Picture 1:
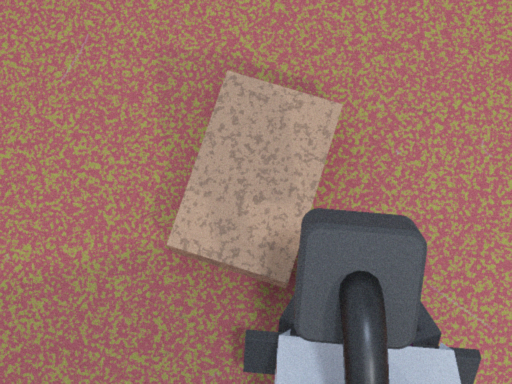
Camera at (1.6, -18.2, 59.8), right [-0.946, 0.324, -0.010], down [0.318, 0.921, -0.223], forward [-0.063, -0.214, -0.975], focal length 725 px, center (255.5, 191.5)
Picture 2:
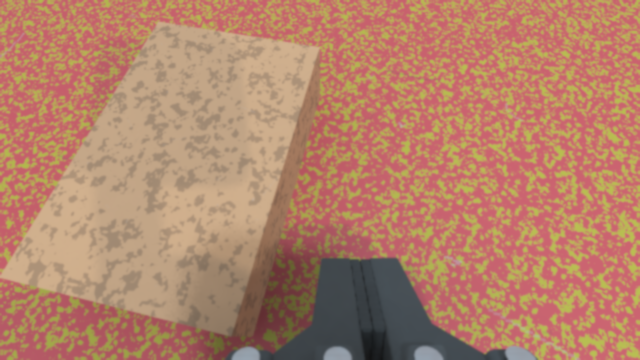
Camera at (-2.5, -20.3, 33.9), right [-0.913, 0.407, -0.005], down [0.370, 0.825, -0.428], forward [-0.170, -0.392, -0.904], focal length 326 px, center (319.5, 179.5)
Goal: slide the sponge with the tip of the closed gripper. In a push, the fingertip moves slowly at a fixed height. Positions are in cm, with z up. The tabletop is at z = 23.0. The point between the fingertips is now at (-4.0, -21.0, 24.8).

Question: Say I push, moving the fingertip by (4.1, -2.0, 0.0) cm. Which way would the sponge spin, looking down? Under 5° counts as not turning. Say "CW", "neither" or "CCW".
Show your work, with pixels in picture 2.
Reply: The push goes from (358, 280) to (188, 275).
In picture 2, it goes mostly left.
The center of mass is at (201, 163). Projected to the push's height, it's at (195, 156).
The push's line passes below the center of mass.
Pushing left, below the center of mass, turns it clockwise.
Answer: CW

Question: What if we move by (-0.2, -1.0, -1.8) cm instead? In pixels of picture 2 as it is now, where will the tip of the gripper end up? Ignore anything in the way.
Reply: (344, 257)

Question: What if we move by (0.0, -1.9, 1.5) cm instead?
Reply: (330, 200)
